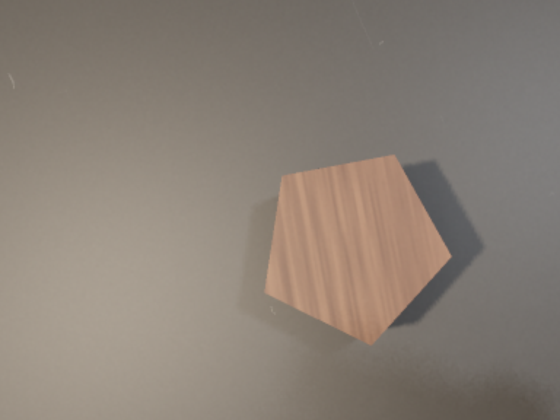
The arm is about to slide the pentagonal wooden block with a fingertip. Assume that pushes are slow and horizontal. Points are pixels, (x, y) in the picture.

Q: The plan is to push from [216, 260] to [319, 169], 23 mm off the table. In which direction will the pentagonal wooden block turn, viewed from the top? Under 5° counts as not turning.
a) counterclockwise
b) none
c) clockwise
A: c
